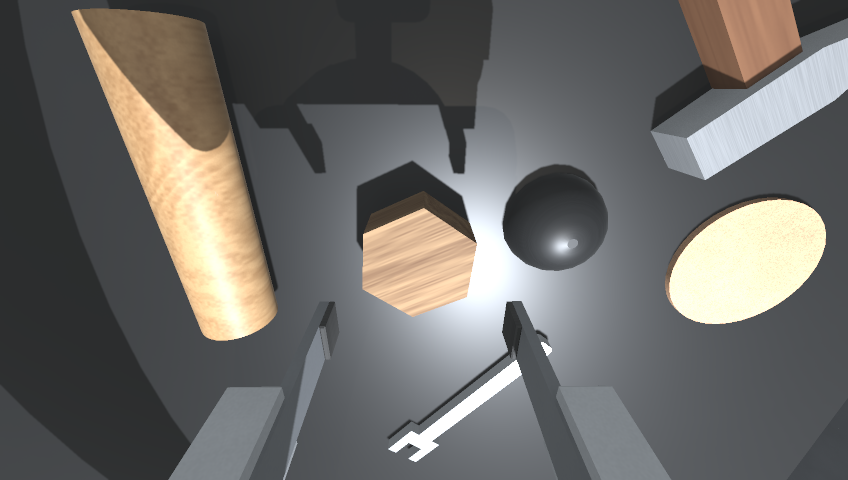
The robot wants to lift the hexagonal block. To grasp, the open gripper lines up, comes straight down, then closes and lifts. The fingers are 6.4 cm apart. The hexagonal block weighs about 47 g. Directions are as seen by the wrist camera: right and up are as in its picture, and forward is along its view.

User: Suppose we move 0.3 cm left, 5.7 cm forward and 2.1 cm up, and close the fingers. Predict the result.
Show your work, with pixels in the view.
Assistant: Open fingertips: (360, 255) and (473, 255)
Their height above the table: 1.4 cm
Way in: clear.
The fingers overlap it by 1.4 cm from their tips.
Width at the pads: 5.8 cm
Once gripped, the pads press on it about 5° from head-on.
Weight: about 47 g
Center of mass: (418, 254), 0.1 cm horizontally from the middle of where it's gripped
The pads can hold that.
Answer: It's held firmly, and lifts cleanly.

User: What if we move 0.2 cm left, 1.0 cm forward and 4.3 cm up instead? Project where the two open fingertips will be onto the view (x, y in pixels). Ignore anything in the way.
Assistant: (338, 207) and (492, 208)

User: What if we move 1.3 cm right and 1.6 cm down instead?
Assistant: (370, 358) and (536, 357)
